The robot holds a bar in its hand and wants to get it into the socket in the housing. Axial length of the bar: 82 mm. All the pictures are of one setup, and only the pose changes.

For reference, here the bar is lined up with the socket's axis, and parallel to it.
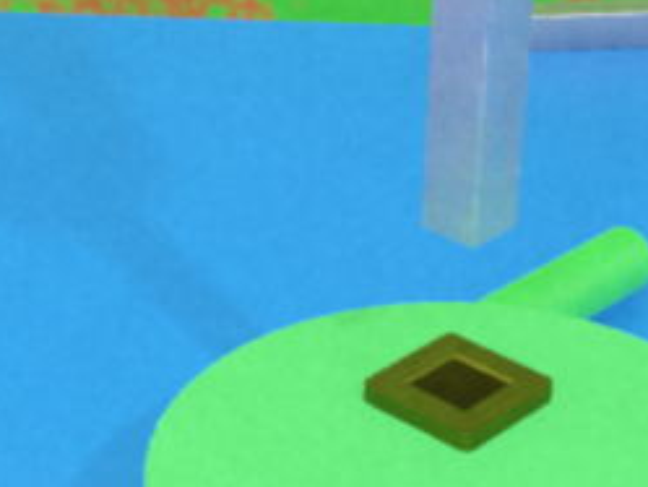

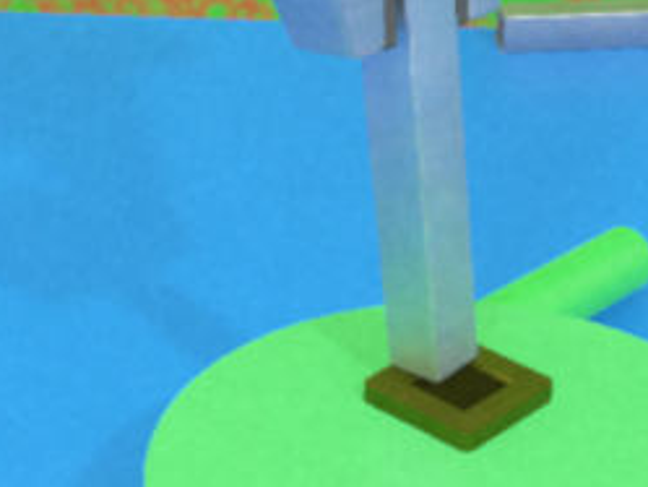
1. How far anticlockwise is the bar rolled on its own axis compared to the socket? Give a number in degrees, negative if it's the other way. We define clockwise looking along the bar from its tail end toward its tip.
0
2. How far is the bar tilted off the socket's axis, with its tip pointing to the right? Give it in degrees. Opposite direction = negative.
6
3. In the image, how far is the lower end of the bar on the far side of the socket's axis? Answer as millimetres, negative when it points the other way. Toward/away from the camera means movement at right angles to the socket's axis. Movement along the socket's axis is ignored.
4.0
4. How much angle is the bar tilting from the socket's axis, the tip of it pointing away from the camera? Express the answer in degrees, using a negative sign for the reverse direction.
1

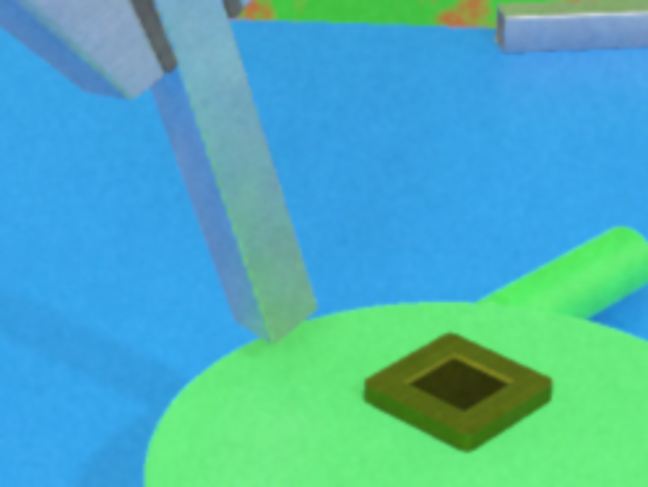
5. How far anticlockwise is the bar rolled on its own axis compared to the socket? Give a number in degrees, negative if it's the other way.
-5
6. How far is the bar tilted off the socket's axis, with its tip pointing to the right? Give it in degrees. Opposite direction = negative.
13
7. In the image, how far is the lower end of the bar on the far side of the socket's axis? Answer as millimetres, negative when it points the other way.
11.6
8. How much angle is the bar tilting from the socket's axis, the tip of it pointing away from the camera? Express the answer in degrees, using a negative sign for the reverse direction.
15

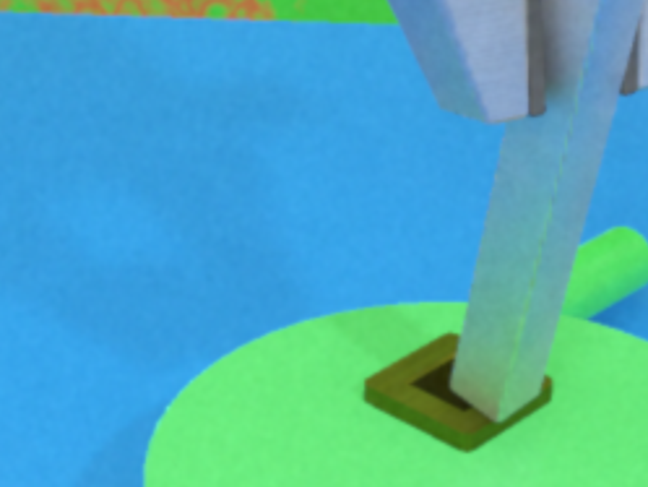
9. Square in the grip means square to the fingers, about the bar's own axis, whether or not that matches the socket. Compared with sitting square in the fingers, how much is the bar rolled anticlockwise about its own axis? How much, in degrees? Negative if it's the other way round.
17
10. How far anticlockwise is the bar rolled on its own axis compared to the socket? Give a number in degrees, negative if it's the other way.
-1
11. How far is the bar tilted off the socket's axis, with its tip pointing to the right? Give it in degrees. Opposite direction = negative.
-6
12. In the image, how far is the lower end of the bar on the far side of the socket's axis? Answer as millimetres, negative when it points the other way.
-4.3
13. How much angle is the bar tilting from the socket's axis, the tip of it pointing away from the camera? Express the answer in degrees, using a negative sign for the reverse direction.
13

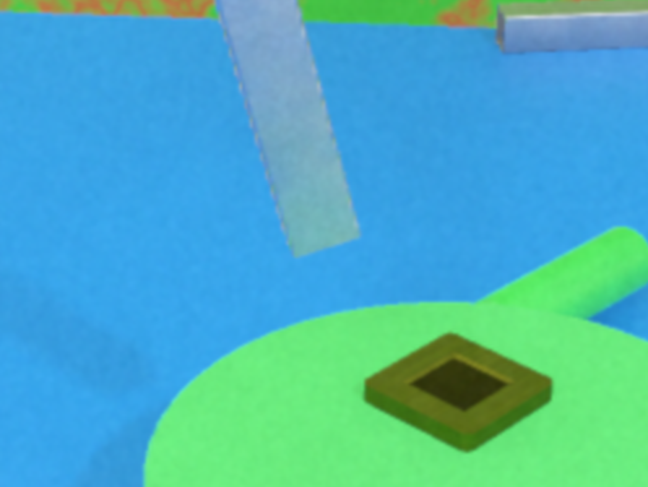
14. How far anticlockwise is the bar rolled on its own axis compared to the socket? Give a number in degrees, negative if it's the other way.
-36
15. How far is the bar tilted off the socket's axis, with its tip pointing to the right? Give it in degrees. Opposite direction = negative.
14
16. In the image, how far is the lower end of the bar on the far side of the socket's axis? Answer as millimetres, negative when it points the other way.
-6.1
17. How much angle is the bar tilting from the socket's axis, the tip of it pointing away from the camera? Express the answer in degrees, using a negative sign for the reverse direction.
6

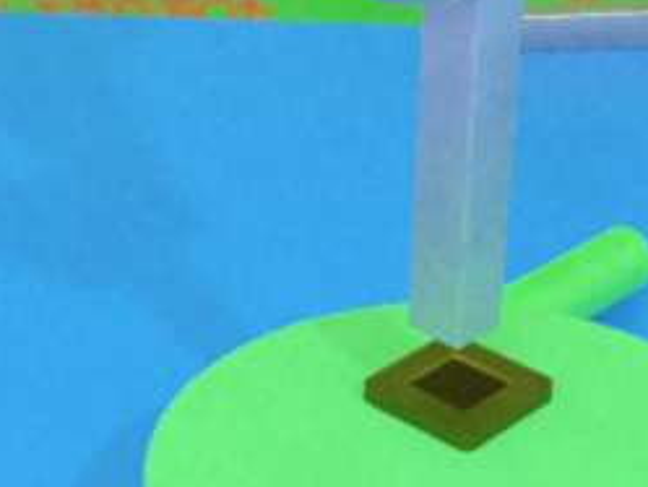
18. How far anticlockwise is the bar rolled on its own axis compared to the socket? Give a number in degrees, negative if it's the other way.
-1
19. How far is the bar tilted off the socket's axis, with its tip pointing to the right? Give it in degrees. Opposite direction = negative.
0
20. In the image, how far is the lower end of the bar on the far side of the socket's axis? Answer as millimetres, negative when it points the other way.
-1.8
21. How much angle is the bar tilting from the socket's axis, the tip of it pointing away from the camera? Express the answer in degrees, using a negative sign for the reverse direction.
0
